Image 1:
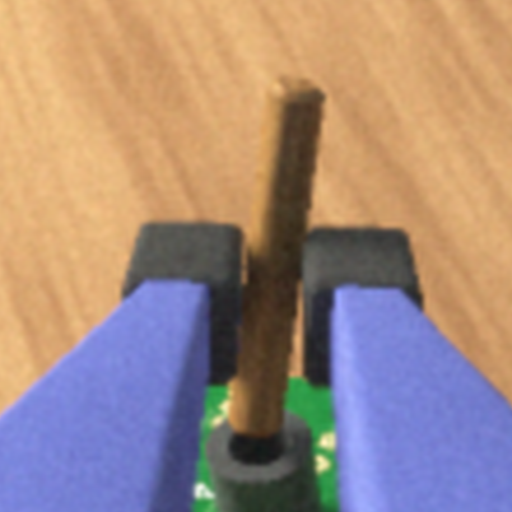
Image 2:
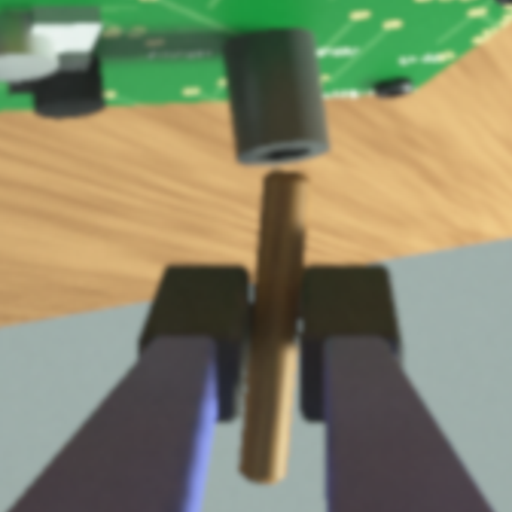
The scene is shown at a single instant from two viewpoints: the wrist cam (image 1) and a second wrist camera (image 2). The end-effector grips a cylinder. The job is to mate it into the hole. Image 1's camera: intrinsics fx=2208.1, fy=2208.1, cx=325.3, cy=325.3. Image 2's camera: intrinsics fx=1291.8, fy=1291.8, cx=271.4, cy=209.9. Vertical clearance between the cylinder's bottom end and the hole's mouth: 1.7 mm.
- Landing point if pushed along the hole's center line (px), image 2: (285, 154)
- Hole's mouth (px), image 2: (283, 154)
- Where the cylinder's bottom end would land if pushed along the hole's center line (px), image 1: (256, 442)
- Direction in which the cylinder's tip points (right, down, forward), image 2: [0.08, -0.99, -0.12]
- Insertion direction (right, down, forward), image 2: [-0.13, -0.98, 0.18]
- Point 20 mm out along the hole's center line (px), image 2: (311, 357)
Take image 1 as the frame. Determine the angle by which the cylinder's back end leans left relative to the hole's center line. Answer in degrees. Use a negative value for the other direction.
-15
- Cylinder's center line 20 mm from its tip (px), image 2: (270, 370)
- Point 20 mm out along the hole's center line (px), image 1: (229, 266)
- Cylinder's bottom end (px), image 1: (254, 428)
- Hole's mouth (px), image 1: (259, 444)
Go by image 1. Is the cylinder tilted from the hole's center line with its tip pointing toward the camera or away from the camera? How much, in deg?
15° toward
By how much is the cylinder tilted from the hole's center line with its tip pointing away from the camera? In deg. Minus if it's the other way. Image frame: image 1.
-15
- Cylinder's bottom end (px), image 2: (287, 171)
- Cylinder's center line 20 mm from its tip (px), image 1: (280, 213)
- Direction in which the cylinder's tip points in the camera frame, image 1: [-0.12, 0.91, 0.40]
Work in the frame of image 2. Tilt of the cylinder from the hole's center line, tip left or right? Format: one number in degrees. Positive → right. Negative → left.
13
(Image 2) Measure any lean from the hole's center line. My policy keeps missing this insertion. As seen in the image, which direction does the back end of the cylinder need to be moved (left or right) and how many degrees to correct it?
Right, 13 degrees
